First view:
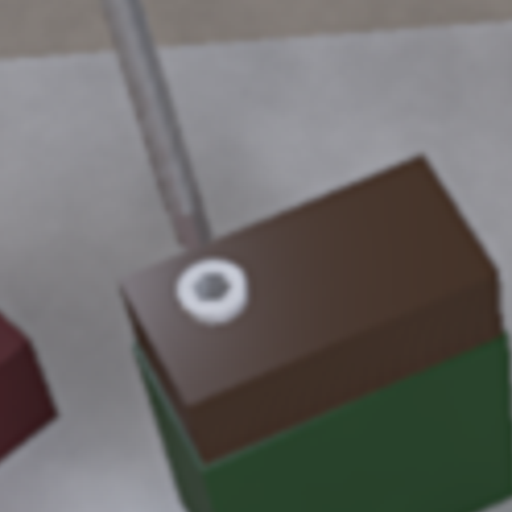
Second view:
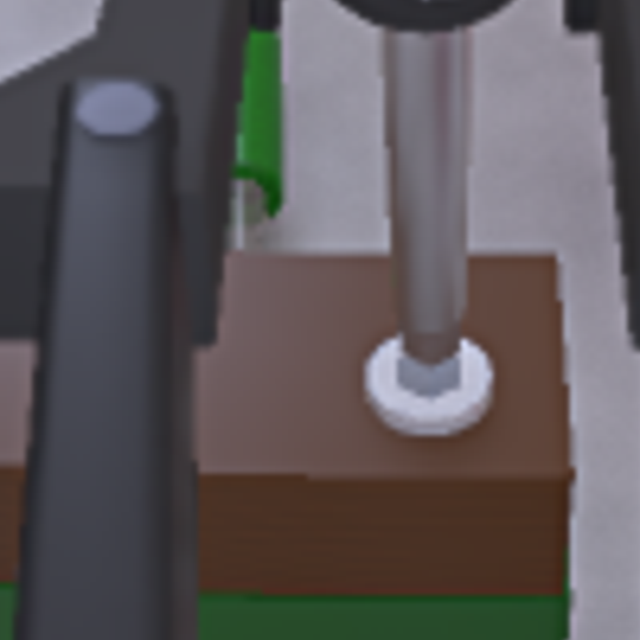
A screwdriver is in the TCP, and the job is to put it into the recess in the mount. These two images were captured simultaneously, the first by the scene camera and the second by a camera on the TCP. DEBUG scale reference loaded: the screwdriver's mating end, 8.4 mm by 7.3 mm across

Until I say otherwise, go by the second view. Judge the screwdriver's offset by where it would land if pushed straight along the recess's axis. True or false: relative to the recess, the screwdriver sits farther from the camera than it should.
False
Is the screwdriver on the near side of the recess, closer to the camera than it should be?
Yes
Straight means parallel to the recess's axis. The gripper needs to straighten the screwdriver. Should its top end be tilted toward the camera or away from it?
away
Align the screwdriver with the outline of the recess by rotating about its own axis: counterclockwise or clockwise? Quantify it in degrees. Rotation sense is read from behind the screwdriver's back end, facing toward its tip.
Can't tell exactly from this view: probably between 14.0° clockwise and 17.0° counterclockwise. A closer look or another angle would help.
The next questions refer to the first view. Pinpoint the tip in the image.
(195,241)
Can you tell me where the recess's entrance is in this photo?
(211,287)
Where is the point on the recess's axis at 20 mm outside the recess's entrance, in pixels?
(197,231)
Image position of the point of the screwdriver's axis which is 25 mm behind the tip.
(166,146)
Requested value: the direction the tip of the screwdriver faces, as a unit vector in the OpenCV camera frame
[0.13, 0.69, 0.72]
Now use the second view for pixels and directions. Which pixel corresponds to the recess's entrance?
(429,373)
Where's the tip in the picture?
(429,339)
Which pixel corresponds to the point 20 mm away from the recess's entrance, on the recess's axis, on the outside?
(431,259)
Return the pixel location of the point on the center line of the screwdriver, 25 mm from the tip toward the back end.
(428,239)
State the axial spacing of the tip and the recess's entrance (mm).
11.1
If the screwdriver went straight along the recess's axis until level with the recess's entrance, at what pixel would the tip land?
(428,401)
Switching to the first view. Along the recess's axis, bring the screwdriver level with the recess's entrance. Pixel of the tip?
(203,272)
